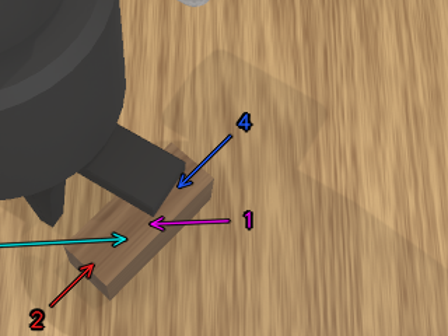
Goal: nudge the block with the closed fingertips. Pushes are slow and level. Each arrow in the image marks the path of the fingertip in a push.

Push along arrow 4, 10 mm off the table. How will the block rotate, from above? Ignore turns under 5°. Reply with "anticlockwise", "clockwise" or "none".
none
